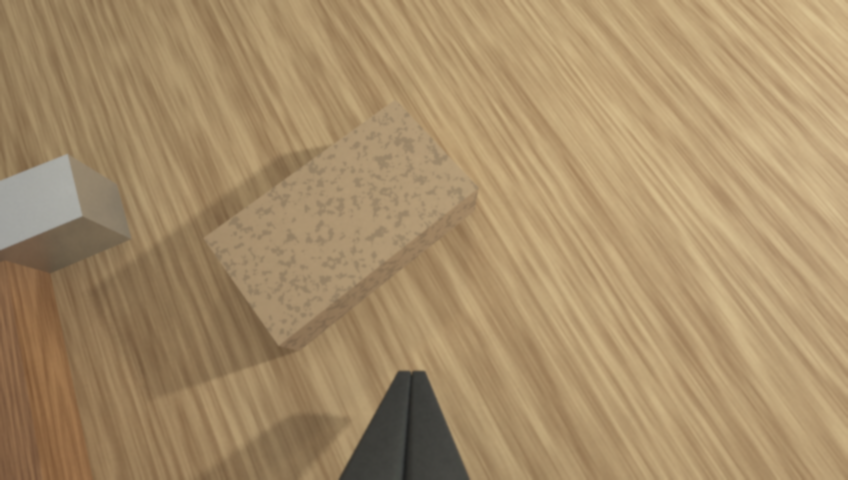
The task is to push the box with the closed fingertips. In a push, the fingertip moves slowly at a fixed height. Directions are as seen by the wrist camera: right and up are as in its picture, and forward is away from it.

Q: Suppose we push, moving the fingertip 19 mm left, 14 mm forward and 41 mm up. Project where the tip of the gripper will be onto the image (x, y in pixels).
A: (358, 249)

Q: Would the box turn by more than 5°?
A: No
